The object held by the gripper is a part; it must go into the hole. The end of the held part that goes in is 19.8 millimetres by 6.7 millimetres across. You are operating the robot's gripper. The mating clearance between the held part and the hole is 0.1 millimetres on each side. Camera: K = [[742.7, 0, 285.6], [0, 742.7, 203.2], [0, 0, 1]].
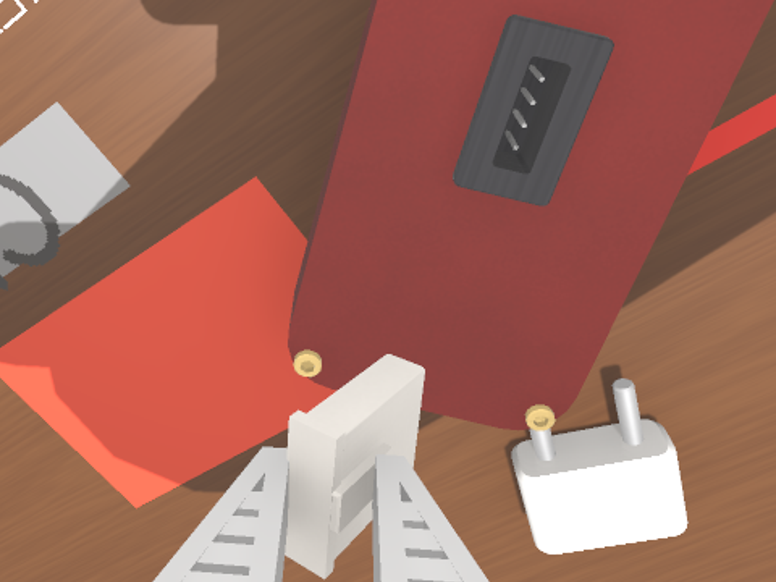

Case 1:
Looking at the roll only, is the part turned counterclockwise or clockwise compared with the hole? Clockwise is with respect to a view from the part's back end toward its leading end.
counterclockwise
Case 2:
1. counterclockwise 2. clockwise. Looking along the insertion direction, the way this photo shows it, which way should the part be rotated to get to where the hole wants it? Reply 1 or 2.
2
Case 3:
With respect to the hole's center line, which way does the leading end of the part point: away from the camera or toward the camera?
away
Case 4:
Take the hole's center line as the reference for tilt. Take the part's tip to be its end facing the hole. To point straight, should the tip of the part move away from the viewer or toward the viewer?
toward
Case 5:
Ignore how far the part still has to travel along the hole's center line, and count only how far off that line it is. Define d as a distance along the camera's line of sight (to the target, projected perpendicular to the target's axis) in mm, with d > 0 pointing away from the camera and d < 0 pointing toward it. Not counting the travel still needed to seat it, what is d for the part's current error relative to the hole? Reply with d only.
29.1
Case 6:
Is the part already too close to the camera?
No
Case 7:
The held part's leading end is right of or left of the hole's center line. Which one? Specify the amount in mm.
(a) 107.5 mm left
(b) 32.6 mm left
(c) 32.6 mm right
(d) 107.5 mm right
b
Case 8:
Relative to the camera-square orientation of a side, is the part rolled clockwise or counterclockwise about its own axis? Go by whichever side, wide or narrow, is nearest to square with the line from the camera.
counterclockwise
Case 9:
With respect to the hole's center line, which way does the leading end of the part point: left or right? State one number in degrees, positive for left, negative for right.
-27
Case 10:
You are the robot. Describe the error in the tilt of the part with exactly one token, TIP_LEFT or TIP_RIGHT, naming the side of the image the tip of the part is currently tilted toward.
TIP_RIGHT
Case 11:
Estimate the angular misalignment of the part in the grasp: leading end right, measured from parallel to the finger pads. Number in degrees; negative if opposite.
32
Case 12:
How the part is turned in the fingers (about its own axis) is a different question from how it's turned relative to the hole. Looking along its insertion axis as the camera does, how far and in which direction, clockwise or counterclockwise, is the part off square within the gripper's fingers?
It's 3° clockwise off square in the fingers.
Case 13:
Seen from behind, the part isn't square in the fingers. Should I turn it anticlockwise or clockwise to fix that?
anticlockwise
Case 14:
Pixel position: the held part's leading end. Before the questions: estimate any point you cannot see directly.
(399, 416)
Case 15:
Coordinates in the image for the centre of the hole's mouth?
(530, 117)
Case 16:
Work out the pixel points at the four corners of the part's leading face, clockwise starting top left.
(386, 351), (426, 366), (412, 479), (375, 461)
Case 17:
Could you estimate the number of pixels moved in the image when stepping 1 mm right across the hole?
6.2
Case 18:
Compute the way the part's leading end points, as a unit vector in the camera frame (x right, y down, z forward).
[0.60, -0.21, 0.77]
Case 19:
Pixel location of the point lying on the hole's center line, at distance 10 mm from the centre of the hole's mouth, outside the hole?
(544, 137)
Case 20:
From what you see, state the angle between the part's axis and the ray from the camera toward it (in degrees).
40
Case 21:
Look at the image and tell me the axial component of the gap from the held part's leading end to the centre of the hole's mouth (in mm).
32.3
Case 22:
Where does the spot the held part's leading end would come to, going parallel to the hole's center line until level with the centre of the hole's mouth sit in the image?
(390, 303)
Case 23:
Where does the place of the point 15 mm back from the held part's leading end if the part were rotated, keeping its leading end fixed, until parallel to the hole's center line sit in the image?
(405, 491)
